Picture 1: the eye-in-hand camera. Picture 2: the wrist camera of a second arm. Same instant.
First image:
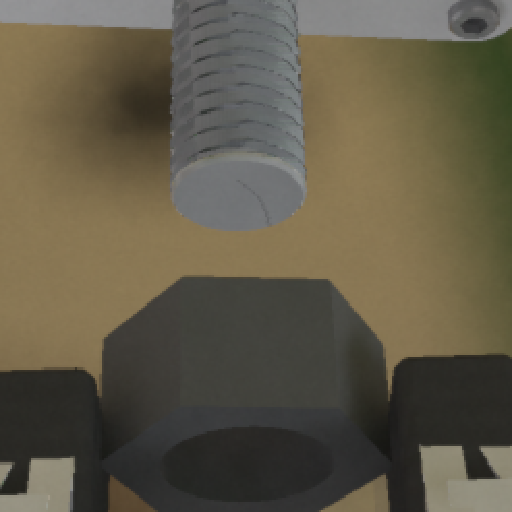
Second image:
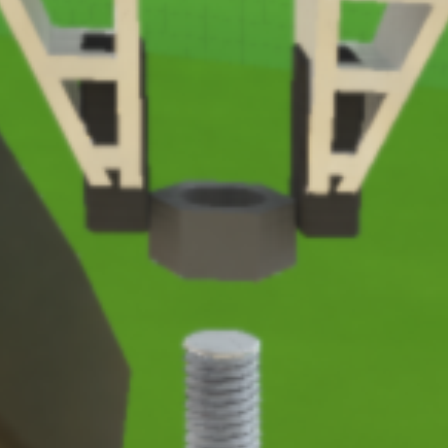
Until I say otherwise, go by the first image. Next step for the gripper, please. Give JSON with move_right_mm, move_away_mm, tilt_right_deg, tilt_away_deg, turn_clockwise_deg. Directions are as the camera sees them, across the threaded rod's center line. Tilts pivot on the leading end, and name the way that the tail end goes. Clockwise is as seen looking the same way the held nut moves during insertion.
{"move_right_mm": -0.2, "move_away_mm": -0.4, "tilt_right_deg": 0, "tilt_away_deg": 0, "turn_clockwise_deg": 0}
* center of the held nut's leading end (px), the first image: (244, 337)
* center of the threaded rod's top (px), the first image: (238, 197)
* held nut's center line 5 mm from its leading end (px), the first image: (246, 410)
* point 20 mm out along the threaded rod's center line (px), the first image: (243, 481)
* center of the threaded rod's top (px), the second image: (221, 340)
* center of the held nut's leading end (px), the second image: (222, 263)
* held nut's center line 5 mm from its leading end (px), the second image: (222, 224)
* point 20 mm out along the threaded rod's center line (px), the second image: (220, 187)
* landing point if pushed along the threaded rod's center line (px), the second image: (223, 341)
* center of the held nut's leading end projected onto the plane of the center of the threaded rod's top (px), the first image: (241, 200)
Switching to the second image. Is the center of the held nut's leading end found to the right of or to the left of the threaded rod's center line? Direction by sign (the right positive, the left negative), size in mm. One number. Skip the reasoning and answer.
+0.2
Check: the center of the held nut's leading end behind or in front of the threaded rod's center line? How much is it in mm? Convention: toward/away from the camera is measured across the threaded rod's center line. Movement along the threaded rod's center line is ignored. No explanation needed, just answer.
in front, 0.4 mm
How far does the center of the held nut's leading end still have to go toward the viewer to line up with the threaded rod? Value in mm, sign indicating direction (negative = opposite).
-0.4
